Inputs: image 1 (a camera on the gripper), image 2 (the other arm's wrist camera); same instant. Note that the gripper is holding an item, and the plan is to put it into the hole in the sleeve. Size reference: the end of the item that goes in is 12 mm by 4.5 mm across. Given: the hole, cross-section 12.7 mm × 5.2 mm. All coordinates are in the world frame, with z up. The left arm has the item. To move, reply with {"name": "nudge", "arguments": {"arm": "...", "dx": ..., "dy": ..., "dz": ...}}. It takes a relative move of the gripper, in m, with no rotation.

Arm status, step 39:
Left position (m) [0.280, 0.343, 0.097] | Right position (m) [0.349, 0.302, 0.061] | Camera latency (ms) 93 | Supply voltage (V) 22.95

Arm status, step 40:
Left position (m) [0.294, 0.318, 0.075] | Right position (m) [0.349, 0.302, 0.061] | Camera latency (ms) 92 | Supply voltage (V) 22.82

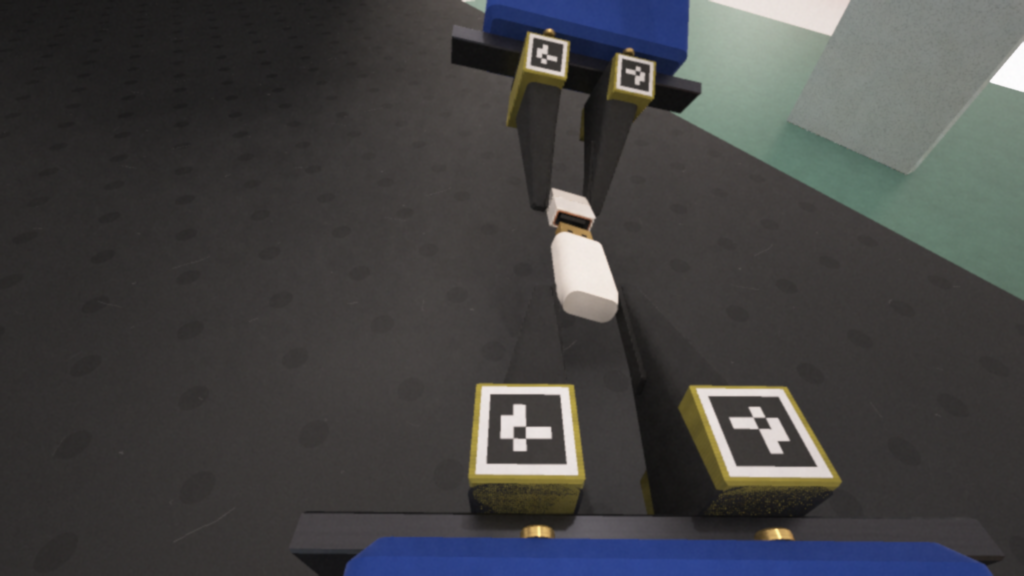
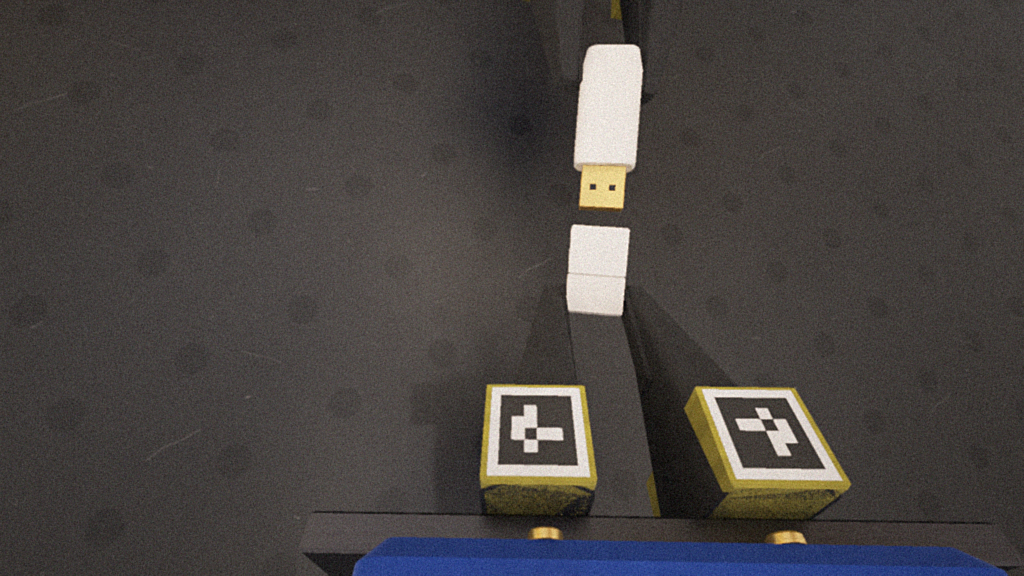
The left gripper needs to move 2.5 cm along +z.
{"name": "nudge", "arguments": {"arm": "left", "dx": 0.000, "dy": 0.000, "dz": 0.025}}

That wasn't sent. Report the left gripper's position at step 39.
[0.280, 0.343, 0.097]
